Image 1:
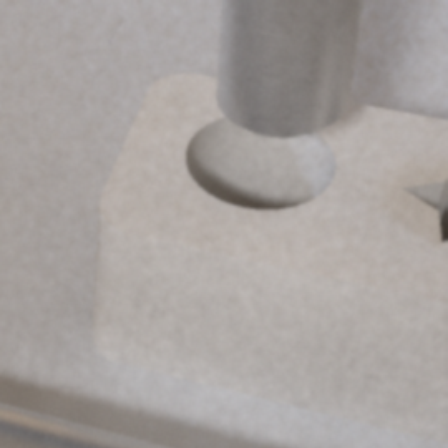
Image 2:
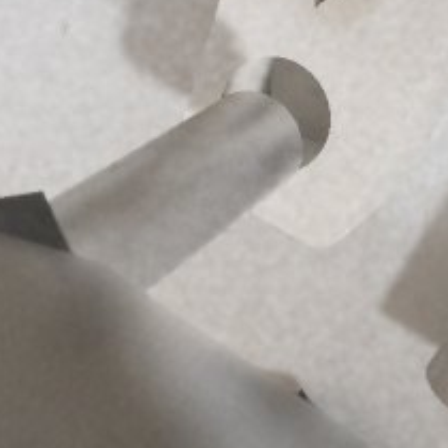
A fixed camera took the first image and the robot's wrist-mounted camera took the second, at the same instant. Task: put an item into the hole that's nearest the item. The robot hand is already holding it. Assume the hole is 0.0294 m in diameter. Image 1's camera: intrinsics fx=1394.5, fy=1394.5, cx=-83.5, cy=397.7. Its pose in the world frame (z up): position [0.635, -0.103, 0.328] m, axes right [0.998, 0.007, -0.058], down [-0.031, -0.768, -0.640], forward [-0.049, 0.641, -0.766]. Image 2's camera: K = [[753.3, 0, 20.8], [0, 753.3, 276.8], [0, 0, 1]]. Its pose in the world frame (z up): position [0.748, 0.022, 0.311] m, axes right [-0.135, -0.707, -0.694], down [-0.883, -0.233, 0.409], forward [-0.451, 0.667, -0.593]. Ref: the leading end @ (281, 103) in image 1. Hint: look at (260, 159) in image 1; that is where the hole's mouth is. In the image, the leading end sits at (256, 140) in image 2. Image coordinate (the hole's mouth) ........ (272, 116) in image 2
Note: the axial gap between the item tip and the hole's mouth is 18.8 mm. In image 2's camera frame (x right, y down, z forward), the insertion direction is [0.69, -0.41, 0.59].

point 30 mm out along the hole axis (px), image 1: (281, 33)
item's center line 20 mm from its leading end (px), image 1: (291, 11)
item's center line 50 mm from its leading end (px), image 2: (118, 232)
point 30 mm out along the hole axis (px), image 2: (205, 154)
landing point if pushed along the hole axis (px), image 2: (296, 116)
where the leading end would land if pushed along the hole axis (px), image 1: (267, 180)
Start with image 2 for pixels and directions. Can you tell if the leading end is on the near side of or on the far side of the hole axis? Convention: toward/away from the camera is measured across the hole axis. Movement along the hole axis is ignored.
near side
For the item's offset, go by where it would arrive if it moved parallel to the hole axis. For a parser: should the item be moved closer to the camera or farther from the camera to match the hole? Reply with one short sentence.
It should be moved farther from the camera.
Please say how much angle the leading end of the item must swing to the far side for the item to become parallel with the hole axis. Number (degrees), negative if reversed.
2
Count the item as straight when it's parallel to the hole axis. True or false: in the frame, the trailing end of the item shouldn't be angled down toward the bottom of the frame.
True
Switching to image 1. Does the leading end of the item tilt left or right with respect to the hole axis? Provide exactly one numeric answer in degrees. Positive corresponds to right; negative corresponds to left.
3
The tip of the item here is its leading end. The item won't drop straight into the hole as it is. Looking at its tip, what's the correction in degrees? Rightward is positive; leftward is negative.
-3°
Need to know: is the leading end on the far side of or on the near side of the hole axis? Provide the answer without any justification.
near side
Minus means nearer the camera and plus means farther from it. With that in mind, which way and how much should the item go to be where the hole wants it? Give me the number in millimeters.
+5.8 mm
